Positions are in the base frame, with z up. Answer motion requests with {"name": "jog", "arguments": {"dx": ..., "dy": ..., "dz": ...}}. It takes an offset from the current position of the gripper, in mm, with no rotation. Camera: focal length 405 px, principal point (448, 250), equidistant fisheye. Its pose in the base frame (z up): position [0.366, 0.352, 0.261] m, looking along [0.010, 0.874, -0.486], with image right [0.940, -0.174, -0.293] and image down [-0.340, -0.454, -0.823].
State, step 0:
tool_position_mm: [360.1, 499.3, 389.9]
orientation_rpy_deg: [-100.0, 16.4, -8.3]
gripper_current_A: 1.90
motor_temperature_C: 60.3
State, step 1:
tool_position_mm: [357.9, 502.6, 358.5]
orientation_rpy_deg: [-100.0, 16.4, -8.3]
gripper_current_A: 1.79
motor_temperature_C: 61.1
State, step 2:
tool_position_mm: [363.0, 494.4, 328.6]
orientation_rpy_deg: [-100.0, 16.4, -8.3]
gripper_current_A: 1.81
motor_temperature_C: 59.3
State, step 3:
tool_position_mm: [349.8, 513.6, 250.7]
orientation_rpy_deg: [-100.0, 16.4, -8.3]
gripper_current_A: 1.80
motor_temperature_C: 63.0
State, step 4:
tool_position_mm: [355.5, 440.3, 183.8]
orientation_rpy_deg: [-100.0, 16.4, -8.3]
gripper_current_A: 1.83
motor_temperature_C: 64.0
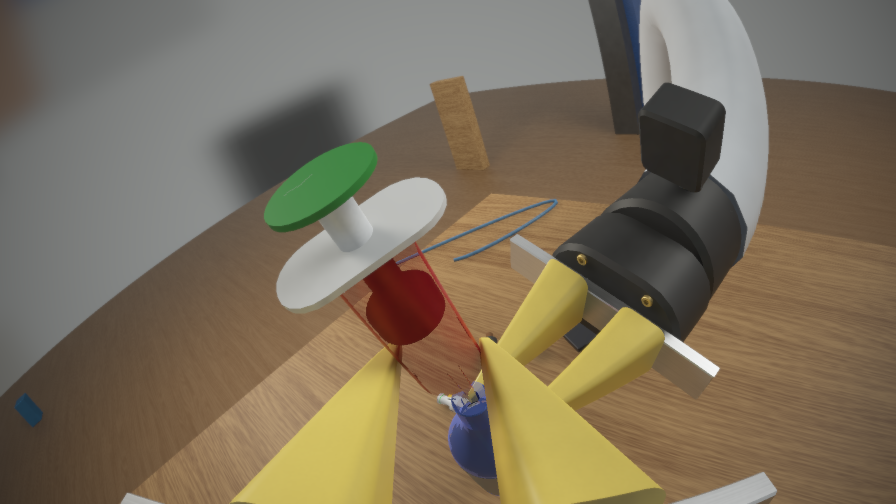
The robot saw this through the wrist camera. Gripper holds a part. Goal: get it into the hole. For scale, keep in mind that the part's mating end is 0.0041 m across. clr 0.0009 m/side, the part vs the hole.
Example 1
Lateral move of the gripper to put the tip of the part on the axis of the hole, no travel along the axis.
{"name": "jog", "arguments": {"dx": -0.6, "dy": -1.7, "dz": -0.5}}
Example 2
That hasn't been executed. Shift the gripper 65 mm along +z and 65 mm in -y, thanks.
{"name": "jog", "arguments": {"dx": 0.0, "dy": -65.0, "dz": 65.0}}
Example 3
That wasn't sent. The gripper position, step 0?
[360.1, 499.3, 389.9]
